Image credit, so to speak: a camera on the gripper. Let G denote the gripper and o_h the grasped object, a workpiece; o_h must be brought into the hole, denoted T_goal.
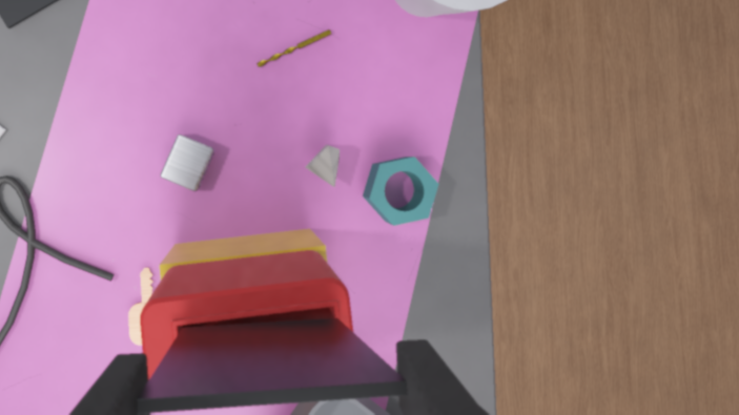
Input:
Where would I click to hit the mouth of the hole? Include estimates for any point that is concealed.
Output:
[256, 322]
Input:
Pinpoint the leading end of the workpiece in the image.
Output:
[260, 326]
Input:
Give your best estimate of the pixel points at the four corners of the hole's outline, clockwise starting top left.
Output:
[176, 325], [333, 306], [335, 318], [177, 337]
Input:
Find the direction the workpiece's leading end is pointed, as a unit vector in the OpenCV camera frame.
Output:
[-0.04, 0.22, 0.98]
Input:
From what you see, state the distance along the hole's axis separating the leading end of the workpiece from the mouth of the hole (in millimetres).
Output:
2.2 mm
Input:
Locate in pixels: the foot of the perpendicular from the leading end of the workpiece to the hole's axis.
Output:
[256, 323]
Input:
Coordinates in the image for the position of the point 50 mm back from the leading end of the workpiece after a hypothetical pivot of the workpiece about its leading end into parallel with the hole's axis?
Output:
[266, 380]
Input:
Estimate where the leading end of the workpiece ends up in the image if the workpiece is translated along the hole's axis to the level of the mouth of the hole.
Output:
[260, 325]
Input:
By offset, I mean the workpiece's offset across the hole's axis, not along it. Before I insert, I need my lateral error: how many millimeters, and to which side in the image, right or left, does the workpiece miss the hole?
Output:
1.4 mm, right
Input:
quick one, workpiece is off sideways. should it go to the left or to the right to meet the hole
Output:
to the left
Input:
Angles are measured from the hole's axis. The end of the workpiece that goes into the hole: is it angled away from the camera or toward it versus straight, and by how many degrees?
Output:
Away from the camera, 8°
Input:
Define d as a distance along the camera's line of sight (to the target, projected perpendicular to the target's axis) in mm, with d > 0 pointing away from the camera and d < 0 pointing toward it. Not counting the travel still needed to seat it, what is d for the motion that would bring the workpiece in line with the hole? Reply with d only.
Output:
-1.3
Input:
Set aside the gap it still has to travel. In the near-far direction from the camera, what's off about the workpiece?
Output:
It's too far from the camera.
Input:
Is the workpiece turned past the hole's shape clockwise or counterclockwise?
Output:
clockwise
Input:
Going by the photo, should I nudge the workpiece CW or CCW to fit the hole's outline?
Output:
Nudge it 3° CCW.
